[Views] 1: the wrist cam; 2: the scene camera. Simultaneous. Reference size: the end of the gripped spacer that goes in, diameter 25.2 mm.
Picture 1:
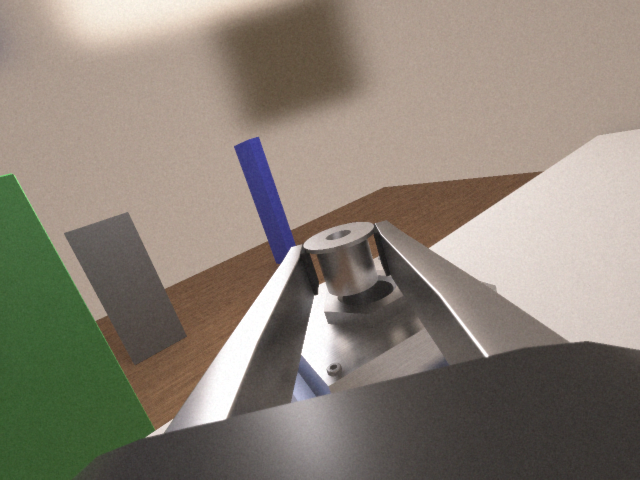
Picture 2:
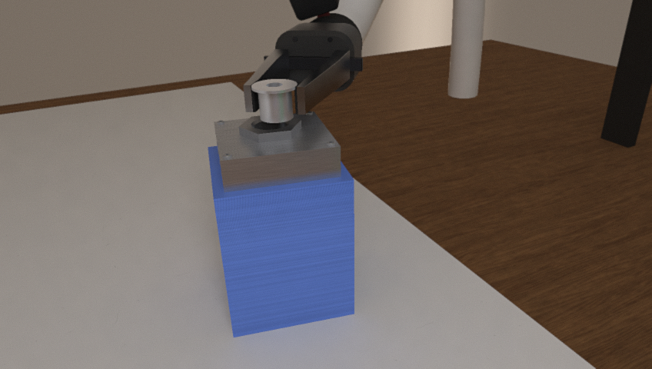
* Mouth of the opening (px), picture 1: [366, 289]
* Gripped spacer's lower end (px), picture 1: [352, 283]
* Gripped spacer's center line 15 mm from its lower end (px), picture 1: [344, 255]
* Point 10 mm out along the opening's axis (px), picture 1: [361, 270]
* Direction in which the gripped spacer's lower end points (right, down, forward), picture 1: [0.29, 0.92, 0.28]
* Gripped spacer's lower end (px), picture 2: [276, 117]
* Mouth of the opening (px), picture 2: [270, 123]
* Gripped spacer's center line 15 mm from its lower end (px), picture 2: [275, 98]
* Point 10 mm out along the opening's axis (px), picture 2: [269, 110]
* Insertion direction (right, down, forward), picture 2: [0.03, 0.90, 0.44]
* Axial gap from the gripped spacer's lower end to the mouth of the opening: 4.9 mm
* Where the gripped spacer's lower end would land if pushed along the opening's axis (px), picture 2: [277, 123]
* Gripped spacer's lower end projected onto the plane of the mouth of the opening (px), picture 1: [355, 292]
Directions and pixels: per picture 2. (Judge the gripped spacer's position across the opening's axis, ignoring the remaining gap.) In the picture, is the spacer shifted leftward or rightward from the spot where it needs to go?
It's shifted rightward.
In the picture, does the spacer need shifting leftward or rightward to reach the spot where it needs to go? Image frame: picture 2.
It needs shifting leftward.
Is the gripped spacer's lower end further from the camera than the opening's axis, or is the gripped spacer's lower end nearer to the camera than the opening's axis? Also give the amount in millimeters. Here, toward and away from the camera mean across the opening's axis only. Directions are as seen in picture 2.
2.1 mm nearer
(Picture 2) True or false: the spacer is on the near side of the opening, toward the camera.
True
